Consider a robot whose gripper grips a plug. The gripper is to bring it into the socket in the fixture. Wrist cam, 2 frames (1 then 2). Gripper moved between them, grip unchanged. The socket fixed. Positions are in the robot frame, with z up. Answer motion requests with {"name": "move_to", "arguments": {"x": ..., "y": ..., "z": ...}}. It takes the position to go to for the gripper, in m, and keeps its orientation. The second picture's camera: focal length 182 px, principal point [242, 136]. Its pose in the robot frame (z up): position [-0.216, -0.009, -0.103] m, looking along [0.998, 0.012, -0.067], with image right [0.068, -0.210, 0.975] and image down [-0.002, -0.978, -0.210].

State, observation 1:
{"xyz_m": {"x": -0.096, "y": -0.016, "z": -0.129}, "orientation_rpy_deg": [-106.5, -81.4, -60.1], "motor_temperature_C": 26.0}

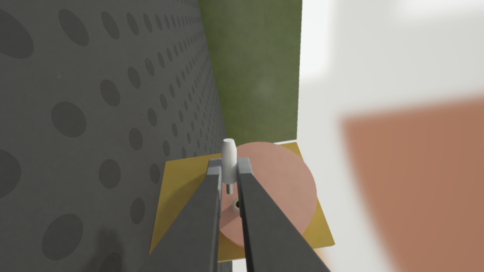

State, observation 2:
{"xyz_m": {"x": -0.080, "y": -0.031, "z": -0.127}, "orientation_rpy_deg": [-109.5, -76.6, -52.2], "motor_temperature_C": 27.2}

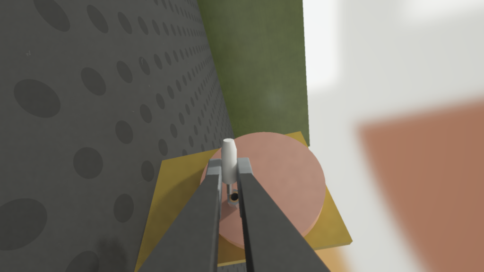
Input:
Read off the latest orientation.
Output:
[-109.5, -76.6, -52.2]
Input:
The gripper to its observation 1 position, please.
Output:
{"name": "move_to", "arguments": {"x": -0.096, "y": -0.016, "z": -0.129}}
